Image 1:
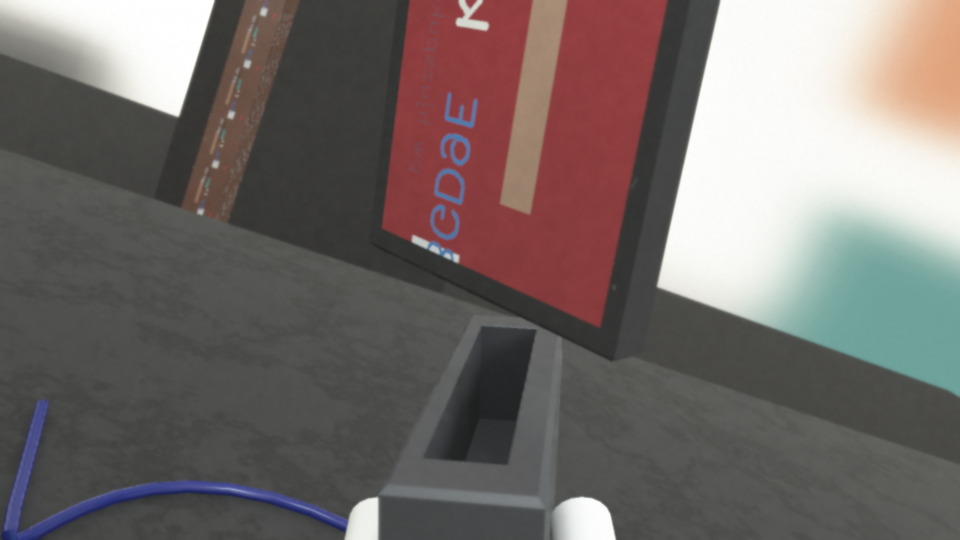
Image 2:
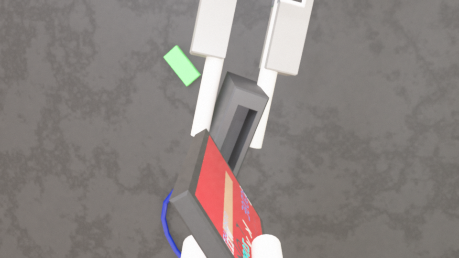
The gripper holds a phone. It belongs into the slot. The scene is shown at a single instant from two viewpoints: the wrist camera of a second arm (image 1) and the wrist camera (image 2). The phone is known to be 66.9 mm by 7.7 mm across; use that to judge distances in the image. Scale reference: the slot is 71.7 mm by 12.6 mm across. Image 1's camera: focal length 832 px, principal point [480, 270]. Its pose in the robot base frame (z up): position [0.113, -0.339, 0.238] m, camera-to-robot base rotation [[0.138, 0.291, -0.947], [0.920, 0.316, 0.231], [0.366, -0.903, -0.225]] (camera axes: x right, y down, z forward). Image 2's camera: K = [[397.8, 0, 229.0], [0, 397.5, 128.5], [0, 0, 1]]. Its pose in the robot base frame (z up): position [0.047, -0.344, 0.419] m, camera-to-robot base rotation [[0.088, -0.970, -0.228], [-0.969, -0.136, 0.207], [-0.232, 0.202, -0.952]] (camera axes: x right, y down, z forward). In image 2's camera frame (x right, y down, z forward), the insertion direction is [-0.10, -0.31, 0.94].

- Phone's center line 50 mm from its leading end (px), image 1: [532, 23]
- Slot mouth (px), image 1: [491, 378]
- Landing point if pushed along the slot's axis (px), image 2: [227, 167]
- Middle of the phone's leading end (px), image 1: [487, 294]

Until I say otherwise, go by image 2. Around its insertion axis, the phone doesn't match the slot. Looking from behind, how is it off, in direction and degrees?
Counter-clockwise by 50°
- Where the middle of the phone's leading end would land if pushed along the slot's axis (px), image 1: [485, 369]
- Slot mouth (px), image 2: [227, 160]
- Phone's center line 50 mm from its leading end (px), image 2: [228, 214]
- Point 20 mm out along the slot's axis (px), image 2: [230, 173]

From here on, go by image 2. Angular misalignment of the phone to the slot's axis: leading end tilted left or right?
Right

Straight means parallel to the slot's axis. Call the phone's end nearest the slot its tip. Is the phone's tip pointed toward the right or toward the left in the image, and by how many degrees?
Toward the right, 5°

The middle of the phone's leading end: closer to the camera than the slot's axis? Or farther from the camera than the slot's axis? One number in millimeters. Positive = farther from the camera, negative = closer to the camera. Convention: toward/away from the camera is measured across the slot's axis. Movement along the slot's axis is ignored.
+5.0
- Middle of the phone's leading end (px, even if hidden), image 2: [229, 178]

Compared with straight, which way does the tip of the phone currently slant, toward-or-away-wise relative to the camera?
Away from the camera

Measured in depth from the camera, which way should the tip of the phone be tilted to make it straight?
Toward the camera
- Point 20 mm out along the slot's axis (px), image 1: [494, 274]
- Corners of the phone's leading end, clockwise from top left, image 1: [375, 246], [396, 245], [632, 356], [611, 361]
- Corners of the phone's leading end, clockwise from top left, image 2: [197, 134], [205, 129], [259, 219], [251, 223]
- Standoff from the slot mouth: 15.0 mm

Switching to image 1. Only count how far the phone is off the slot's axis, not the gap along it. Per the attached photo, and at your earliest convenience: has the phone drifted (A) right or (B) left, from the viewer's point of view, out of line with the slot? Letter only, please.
B

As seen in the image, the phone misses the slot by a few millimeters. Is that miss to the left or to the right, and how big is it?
To the left, 1.2 mm

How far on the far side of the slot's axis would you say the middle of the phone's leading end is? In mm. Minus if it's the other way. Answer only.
+5.0

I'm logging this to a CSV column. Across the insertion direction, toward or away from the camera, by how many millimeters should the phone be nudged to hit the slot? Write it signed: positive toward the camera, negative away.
5.0

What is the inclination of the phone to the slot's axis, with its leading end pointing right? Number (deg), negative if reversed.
-7

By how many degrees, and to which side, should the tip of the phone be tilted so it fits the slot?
7° to the right
